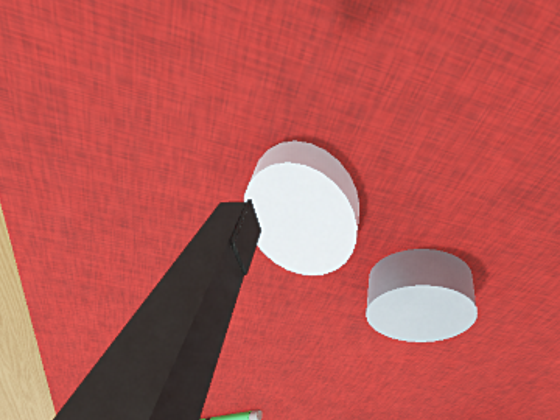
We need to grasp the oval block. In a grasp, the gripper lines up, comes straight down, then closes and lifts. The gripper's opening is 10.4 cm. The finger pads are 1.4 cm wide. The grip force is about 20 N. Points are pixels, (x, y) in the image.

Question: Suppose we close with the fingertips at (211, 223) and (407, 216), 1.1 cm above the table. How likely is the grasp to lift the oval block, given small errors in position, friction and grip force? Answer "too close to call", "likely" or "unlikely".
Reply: likely
